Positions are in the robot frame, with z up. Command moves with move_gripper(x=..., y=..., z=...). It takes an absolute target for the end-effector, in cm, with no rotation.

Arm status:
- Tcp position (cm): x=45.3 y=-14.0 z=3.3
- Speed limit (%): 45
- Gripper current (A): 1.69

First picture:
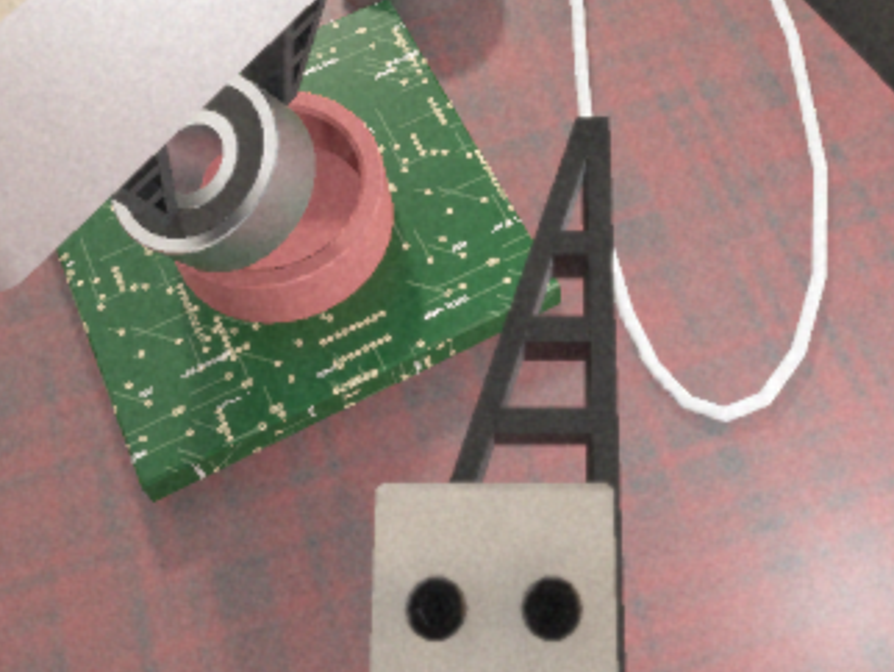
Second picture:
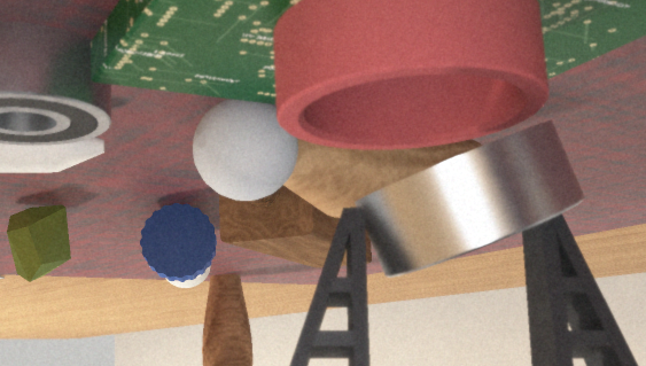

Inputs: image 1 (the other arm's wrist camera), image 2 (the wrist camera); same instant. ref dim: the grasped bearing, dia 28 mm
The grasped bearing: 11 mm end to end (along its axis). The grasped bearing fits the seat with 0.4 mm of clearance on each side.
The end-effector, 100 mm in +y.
move_gripper(x=45.3, y=-4.0, z=3.3)
